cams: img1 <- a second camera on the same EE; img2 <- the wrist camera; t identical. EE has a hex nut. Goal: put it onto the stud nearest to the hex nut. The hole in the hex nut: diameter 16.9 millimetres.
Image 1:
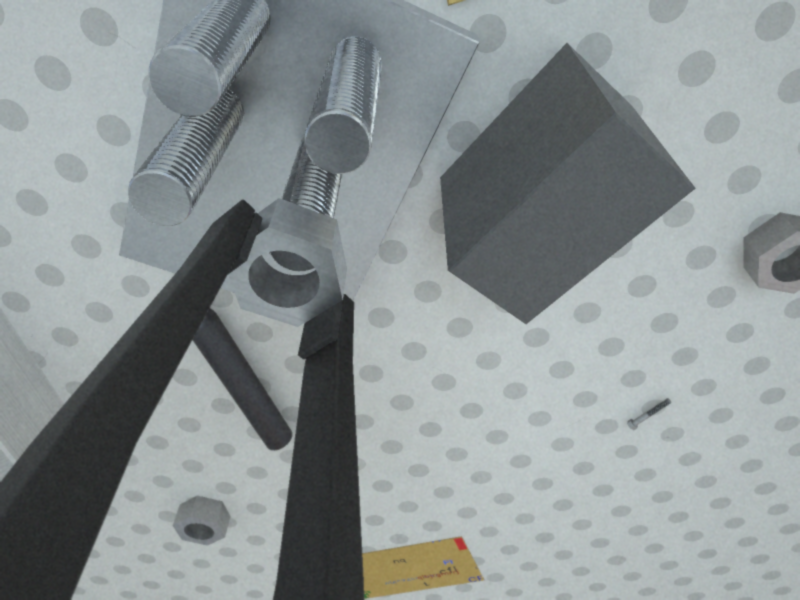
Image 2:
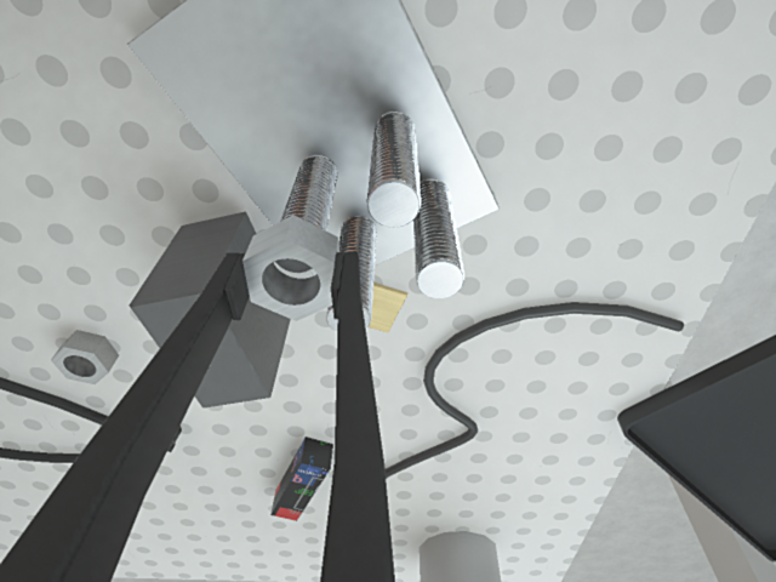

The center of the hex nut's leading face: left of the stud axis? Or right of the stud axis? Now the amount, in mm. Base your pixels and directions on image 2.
1 mm right

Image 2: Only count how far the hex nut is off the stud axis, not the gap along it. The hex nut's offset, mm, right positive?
1 mm

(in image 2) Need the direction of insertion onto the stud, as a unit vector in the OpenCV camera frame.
[0.02, -0.61, 0.79]

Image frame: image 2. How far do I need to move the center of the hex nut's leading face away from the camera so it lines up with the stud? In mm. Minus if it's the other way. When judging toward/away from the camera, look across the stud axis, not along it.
0

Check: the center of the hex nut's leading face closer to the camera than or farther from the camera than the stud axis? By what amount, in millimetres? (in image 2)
0 mm

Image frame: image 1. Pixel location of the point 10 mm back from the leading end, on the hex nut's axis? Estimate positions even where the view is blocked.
(286, 271)

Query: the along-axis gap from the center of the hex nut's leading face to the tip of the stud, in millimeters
1

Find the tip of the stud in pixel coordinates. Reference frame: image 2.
(295, 254)

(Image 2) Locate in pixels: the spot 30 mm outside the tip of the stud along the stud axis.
(277, 316)

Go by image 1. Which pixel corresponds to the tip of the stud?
(297, 248)

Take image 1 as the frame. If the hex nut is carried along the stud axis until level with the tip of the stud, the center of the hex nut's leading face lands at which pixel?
(293, 245)

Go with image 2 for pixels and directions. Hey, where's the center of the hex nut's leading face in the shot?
(298, 256)

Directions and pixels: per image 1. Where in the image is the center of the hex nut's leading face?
(292, 248)

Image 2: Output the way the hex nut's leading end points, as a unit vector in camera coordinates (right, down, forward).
[0.02, -0.61, 0.79]

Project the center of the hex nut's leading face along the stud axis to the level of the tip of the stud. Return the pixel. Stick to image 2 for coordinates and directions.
(299, 253)

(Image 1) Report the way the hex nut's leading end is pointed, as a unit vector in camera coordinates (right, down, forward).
[0.02, -0.61, 0.79]
